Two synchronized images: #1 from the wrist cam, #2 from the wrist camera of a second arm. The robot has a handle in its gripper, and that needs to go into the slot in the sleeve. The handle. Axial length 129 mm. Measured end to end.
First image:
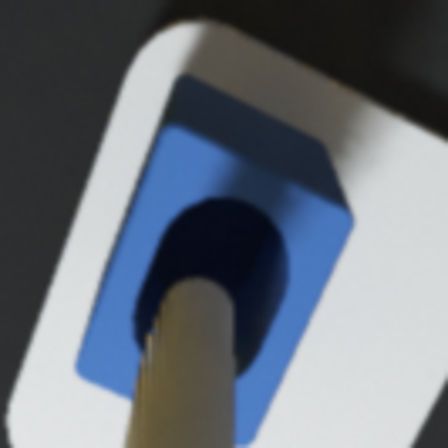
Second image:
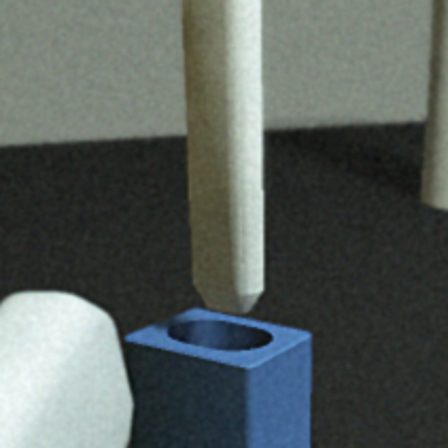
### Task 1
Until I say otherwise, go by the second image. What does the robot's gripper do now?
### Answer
Move the handle 2.6 mm further from the camera. Then push it straight in.
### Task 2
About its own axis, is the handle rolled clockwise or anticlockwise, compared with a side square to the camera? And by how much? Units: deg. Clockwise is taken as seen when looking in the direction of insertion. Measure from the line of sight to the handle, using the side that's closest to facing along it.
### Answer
Clockwise, 35°
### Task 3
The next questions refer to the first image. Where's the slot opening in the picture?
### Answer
(210, 297)
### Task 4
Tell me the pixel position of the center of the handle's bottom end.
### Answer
(186, 334)
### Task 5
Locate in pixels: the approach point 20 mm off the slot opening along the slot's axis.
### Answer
(209, 355)
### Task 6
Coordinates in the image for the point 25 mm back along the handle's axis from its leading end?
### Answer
(178, 417)
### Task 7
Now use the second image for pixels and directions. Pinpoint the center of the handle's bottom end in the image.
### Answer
(228, 308)
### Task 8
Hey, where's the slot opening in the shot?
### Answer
(220, 334)
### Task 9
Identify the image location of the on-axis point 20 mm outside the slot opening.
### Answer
(217, 220)
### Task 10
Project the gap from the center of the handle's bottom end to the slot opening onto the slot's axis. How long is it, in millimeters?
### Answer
5.6 mm
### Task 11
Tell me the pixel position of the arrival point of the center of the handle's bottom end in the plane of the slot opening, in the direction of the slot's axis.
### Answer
(229, 339)
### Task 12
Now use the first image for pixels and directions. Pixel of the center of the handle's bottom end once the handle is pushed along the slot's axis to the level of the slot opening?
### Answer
(187, 318)
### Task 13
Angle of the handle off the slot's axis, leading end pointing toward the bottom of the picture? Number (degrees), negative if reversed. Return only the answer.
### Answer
0
